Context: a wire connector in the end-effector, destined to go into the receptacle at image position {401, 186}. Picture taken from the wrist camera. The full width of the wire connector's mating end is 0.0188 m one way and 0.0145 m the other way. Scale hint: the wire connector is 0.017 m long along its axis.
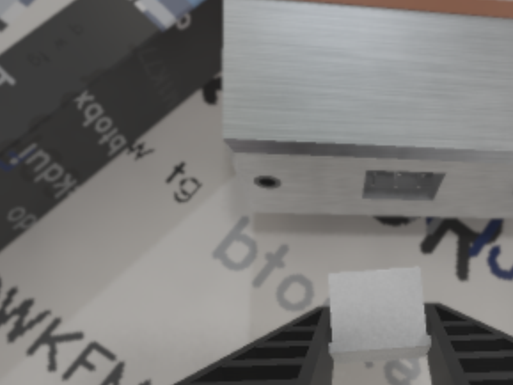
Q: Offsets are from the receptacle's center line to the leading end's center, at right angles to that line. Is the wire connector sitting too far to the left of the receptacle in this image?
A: Yes
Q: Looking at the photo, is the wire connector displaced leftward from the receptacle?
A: Yes
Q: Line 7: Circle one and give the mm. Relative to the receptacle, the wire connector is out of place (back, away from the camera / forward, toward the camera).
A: Forward, toward the camera, 13 mm
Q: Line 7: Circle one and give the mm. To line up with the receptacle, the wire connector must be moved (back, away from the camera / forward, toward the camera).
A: Back, away from the camera, 13 mm
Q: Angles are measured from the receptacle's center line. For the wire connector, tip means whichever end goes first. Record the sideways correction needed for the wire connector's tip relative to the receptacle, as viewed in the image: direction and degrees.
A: Right, 3°
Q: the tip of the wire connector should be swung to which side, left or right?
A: right
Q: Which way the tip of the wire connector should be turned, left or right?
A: It should be turned to the right.
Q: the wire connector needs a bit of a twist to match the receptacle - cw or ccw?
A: cw
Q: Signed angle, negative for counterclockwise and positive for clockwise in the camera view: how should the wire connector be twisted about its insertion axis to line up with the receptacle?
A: 7°
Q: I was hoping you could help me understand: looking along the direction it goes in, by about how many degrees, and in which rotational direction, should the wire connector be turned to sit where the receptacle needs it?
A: 7° clockwise
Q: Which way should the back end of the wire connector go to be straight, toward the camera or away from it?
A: Away from the camera, by 3°.
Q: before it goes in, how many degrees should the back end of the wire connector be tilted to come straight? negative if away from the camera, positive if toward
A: -3°
